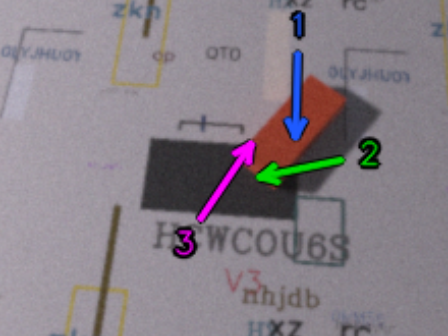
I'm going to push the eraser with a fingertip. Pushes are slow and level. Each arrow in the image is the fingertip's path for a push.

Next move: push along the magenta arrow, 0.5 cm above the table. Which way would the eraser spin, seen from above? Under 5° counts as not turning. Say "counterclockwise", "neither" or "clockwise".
clockwise
